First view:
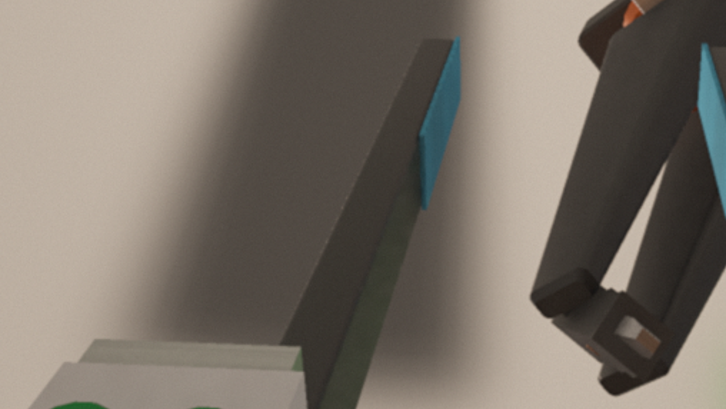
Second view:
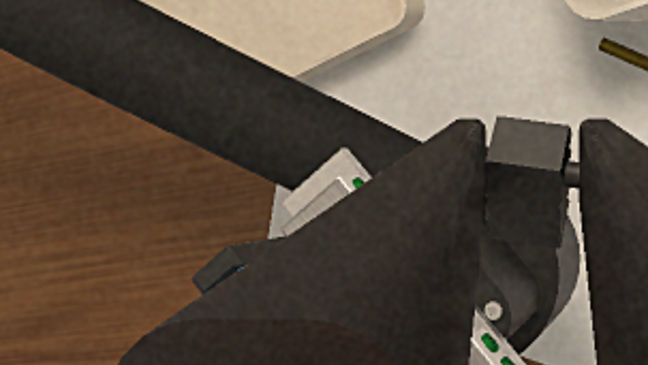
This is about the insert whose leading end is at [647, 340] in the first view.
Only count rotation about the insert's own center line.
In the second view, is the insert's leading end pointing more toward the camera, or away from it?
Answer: away
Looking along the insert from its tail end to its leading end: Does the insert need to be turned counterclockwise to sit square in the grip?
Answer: yes
